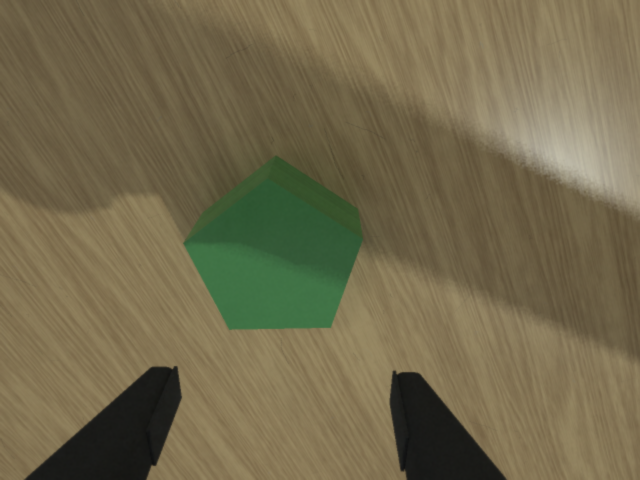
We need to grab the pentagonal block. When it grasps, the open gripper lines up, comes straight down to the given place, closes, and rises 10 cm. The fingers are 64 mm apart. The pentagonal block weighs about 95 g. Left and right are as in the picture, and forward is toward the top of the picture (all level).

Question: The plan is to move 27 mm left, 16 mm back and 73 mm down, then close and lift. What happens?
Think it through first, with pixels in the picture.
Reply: Open fingertips: (169, 297) and (309, 301)
Their height above the table: 14 mm
Way in: a finger hits the pentagonal block at (310, 310).
Answer: A finger hits the pentagonal block on the way in.

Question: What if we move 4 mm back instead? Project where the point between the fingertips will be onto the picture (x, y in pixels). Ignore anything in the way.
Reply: (285, 393)

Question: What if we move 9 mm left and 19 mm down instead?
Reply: (264, 344)

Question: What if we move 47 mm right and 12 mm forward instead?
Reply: (446, 352)

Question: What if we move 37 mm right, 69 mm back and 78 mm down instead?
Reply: (373, 382)
